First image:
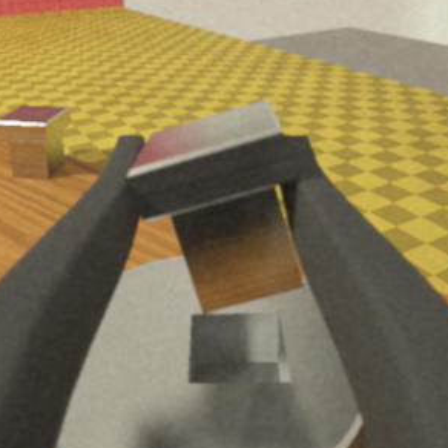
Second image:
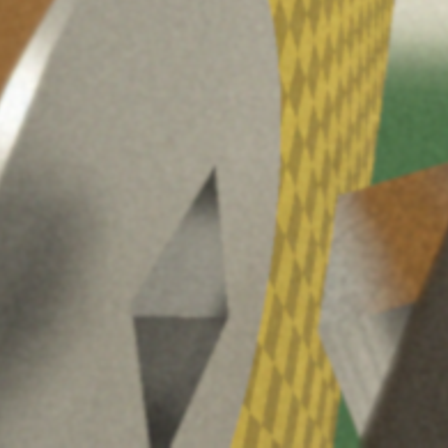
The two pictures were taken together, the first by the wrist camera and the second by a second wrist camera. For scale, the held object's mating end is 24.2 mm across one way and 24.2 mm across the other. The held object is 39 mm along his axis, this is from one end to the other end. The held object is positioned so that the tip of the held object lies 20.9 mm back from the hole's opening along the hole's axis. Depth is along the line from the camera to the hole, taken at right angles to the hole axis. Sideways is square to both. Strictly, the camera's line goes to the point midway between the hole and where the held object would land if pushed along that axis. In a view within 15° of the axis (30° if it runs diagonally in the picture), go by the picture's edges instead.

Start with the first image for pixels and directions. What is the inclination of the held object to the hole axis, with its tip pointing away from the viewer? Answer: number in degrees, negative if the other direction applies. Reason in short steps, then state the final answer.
If it were straight, the held object would be seen about 55° from end-on
It's seen about 62° from end-on
Its back end leans 62 - 55 = 7° away from the viewer, so its tip points toward the viewer
Final answer: -7
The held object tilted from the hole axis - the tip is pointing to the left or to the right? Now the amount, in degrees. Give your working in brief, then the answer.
Tip at (250, 274)
30 mm back along its center line: (216, 163)
If it were straight, that would be at (251, 164)
The difference has a component of 35.2 px to the left
At about 4.22 px/mm, that's 35.2 / 4.22 = 8.3 mm
Its back end leans asin(8.3 / 30) = 16° that way, so its tip points to the right
Final answer: 16° right
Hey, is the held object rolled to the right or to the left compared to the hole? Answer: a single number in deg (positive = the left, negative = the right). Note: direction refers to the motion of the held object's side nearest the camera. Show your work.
Across its tip, its midline runs from (204, 287) to (297, 261)
Matched to the hole, that would run from (204, 287) to (297, 261)
So it's rolled about 0°
Final answer: 0
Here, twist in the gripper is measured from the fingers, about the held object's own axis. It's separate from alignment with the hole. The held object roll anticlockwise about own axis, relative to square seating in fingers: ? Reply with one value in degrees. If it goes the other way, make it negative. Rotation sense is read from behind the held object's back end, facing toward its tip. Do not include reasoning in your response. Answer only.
-1
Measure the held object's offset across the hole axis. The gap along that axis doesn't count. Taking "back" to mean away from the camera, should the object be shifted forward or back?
forward
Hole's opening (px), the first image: (237, 345)
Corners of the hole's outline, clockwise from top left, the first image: (191, 314), (278, 312), (291, 381), (187, 383)
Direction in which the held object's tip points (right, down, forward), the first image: [0.29, 0.94, 0.17]
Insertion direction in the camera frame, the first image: [0.02, 0.95, 0.30]
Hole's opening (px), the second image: (187, 311)
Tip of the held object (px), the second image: (359, 333)
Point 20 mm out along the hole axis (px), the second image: (350, 313)
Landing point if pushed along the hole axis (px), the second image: (191, 331)
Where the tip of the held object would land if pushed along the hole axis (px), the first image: (250, 343)
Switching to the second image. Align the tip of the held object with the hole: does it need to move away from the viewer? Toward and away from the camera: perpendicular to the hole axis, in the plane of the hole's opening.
No
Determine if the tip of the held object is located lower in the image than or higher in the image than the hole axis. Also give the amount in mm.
2.2 mm lower
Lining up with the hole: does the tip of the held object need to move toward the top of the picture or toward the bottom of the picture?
Up
